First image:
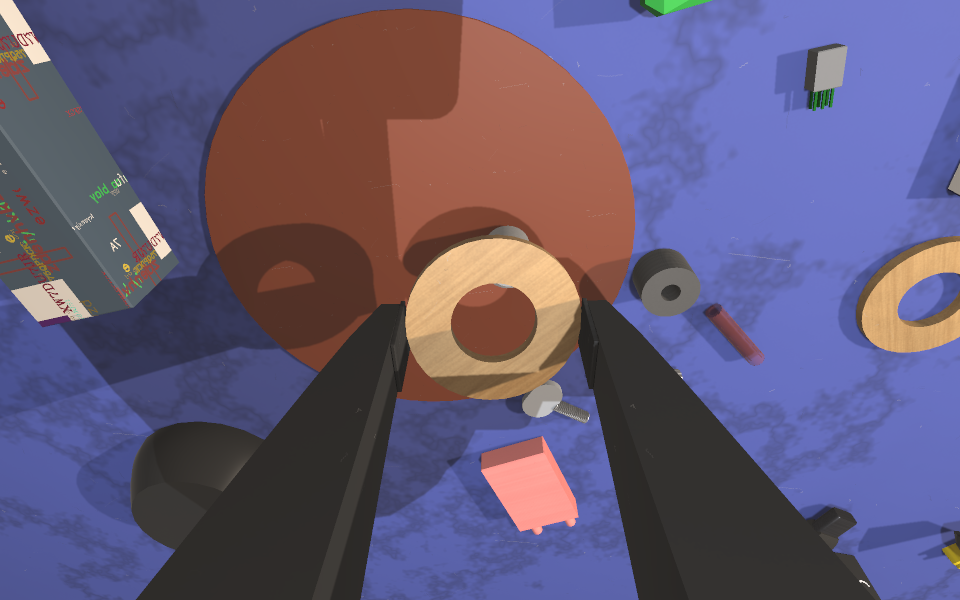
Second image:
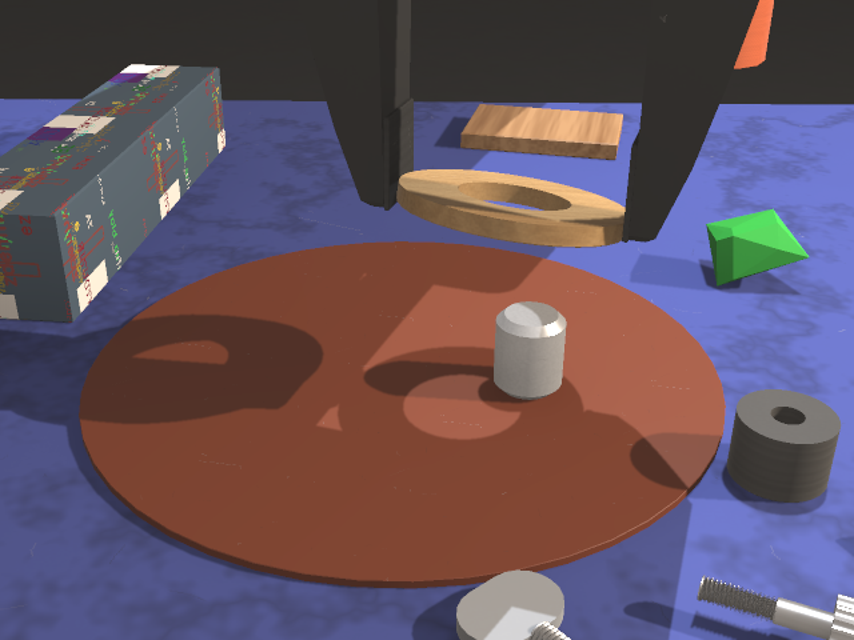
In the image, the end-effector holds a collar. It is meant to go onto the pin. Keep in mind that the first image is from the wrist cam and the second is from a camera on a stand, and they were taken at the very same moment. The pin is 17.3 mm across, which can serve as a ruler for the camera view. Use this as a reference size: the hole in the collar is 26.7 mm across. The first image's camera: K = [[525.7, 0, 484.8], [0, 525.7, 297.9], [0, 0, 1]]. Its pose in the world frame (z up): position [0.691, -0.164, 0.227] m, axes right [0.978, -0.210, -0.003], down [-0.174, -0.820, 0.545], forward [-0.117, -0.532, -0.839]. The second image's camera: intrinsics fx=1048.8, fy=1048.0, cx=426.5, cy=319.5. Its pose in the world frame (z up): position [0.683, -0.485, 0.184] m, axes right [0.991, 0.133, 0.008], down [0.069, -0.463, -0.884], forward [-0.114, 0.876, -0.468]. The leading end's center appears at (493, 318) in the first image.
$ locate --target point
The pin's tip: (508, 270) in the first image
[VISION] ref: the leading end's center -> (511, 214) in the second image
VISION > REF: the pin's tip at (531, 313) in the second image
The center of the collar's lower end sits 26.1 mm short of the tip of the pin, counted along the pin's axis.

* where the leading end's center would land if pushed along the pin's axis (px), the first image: (492, 275)
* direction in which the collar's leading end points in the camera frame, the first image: [-0.07, -0.37, 0.93]
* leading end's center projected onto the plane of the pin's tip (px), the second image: (506, 313)
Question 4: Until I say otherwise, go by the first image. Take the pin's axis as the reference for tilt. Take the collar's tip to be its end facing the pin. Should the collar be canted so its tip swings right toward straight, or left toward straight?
Right
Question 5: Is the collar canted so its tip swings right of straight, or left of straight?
Left
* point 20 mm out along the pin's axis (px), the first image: (510, 301)
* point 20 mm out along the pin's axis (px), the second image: (536, 238)
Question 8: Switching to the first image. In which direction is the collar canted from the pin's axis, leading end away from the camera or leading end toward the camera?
away
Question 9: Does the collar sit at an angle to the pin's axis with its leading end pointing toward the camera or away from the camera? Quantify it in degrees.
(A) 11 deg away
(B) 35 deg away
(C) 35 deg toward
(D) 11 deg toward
A
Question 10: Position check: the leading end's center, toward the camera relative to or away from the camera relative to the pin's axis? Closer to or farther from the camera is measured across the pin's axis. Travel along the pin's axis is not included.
away
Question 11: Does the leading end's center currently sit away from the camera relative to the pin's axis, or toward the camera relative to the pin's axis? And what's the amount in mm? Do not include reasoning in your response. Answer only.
away, 1.9 mm
